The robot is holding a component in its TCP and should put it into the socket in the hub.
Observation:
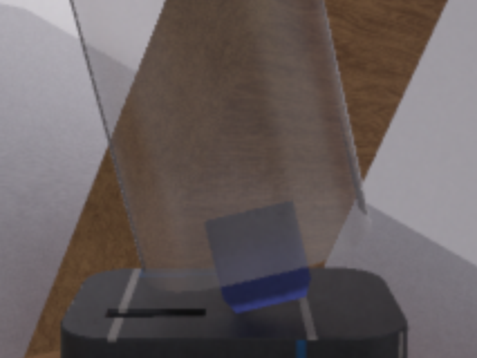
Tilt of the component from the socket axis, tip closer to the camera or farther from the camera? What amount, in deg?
Farther, 4.7 degrees
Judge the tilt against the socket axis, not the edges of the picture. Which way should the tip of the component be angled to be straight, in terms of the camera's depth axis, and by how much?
Toward the camera, 4.7°
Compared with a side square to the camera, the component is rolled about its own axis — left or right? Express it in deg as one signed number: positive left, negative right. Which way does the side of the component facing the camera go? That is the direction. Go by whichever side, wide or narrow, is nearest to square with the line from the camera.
+1.0
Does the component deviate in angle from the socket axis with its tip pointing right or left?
Right
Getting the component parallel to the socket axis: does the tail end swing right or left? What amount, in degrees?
Right, 13.1 degrees
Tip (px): (270, 302)
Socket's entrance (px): (156, 312)
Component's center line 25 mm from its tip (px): (204, 29)
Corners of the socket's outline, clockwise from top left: (111, 309), (202, 309), (201, 315), (108, 316)
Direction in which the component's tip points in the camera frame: [0.23, 0.95, 0.22]
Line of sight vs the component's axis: 67.8 degrees
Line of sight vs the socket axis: 72.2 degrees
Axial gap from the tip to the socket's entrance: 0.9 mm
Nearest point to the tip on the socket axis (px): (155, 302)
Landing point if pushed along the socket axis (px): (270, 312)
